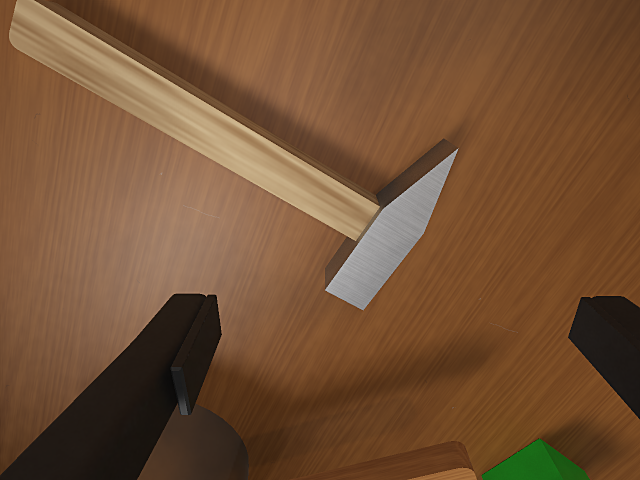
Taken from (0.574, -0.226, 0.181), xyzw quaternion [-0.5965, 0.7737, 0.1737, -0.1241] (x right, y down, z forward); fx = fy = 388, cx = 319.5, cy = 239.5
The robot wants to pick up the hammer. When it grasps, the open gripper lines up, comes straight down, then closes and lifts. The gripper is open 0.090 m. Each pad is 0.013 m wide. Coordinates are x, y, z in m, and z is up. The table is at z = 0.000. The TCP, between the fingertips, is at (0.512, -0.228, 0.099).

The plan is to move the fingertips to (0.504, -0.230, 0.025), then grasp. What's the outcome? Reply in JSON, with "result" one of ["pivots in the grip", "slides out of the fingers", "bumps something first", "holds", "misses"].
{"result": "misses"}
